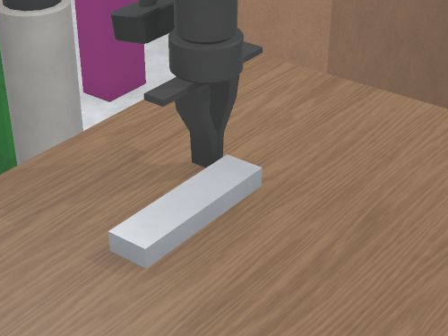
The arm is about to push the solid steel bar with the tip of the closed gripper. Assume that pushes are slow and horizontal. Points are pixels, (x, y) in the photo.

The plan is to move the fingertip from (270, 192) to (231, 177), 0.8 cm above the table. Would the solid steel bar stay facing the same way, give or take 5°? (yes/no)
no
